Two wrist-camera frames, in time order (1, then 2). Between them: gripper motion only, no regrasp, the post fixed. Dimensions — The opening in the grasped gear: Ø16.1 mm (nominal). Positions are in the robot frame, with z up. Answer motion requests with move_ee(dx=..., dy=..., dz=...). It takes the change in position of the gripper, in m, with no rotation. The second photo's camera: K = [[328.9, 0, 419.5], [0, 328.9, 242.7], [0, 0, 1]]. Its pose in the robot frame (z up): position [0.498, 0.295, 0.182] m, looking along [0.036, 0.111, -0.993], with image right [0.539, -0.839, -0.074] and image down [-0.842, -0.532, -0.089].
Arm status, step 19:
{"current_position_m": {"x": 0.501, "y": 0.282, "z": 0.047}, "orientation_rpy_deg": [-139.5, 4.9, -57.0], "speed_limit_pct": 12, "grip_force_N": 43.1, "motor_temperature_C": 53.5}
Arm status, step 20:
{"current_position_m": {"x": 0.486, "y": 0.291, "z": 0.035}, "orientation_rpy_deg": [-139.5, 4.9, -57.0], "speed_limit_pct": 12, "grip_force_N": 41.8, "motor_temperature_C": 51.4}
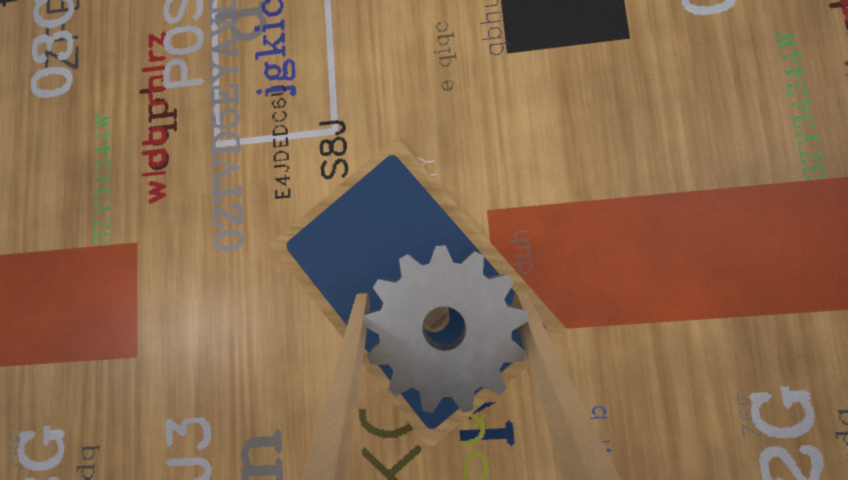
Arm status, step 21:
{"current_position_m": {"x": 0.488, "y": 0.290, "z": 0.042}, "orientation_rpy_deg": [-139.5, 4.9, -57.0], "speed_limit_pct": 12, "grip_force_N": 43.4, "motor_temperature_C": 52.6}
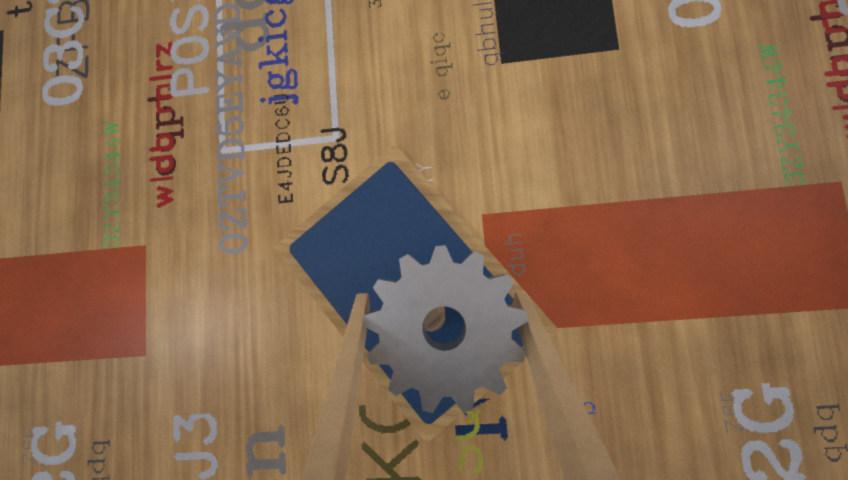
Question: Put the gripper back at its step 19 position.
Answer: move_ee(dx=0.013, dy=-0.008, dz=0.005)

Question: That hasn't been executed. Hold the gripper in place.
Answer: move_ee(dx=0.000, dy=0.000, dz=0.000)
